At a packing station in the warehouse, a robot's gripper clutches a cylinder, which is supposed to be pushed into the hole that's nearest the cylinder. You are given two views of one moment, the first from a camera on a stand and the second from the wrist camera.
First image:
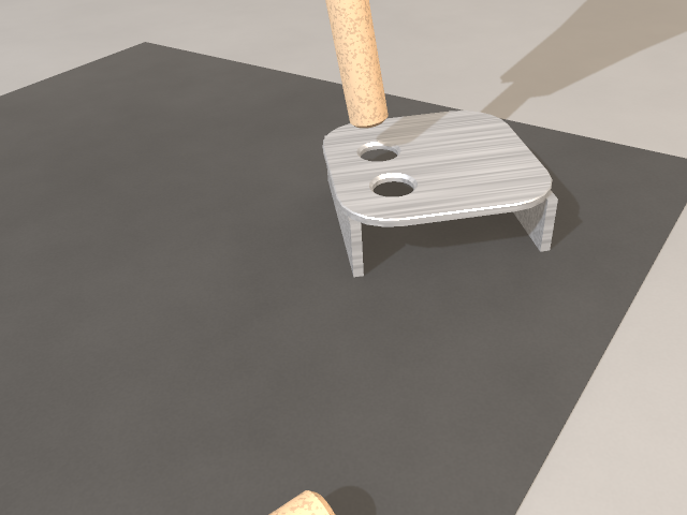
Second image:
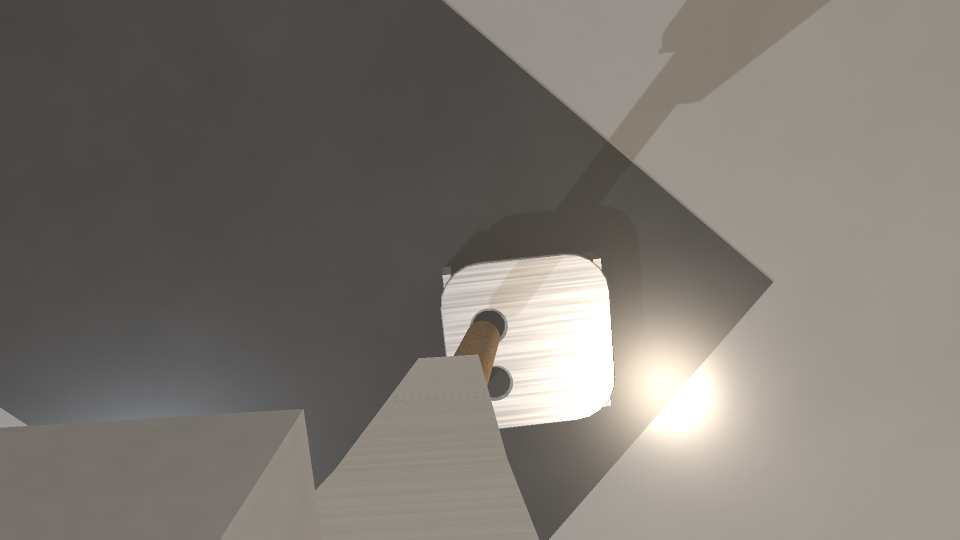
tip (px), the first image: (369, 122)
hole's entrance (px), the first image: (378, 151)
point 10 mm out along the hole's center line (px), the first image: (378, 122)
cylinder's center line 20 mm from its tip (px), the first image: (357, 58)
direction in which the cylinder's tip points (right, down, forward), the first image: [0.19, 0.82, 0.54]
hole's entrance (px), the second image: (488, 326)
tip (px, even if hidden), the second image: (483, 336)
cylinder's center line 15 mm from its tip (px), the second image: (479, 346)
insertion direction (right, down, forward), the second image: [-0.04, -0.17, 0.98]
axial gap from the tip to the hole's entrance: 10.7 mm
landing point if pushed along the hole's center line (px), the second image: (481, 328)
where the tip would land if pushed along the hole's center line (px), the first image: (370, 152)
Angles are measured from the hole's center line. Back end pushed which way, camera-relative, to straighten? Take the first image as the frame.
Toward the camera.
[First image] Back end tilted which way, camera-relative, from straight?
Away from the camera.
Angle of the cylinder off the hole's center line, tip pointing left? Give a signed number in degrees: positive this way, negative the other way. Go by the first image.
-8
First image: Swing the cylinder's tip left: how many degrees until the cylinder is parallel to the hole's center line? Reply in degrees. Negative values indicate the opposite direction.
8
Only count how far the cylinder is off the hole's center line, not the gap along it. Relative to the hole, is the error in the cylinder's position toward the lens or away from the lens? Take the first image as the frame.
Toward the lens
